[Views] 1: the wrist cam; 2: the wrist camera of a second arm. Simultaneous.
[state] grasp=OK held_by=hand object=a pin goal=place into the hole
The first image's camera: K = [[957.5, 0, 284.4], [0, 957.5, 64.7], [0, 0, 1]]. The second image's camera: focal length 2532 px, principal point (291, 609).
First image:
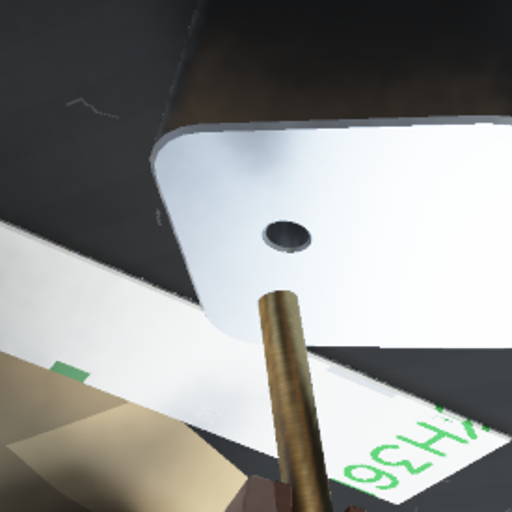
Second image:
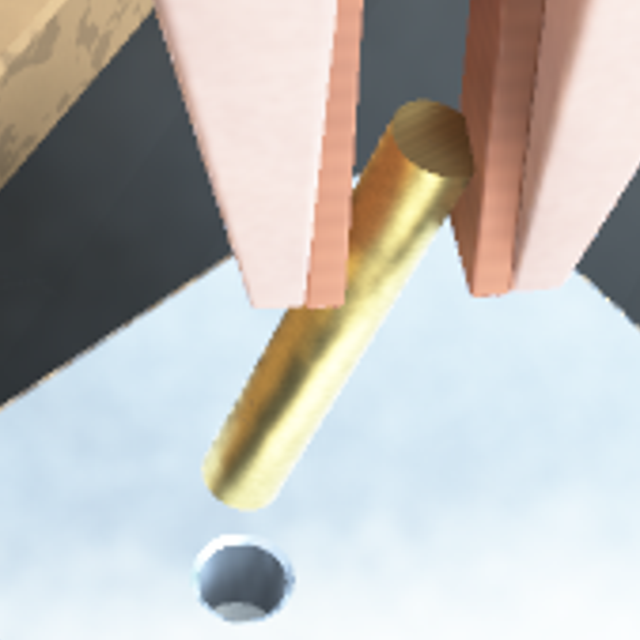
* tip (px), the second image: (240, 475)
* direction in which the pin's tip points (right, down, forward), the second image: [-0.33, 0.49, 0.81]

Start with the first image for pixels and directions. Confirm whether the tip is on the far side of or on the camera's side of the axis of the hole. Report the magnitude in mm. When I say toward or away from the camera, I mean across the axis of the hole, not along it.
camera's side, 1 mm

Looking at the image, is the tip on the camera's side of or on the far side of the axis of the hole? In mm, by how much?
camera's side, 1 mm
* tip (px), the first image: (277, 300)

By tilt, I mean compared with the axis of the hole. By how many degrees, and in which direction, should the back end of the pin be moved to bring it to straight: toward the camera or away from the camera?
5°, toward the camera

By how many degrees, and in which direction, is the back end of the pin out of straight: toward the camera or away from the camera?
5°, away from the camera
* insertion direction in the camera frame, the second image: [-0.06, 0.48, 0.88]
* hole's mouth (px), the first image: (286, 237)
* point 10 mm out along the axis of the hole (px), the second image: (251, 482)
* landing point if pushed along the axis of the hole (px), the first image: (287, 230)
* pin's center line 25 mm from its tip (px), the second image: (420, 168)
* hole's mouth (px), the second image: (242, 578)
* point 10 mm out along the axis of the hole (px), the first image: (275, 314)
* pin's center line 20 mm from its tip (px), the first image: (308, 503)

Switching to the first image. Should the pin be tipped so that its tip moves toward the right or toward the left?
Its tip should move toward the right.

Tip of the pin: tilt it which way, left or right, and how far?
15° to the right
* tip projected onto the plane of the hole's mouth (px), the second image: (234, 562)
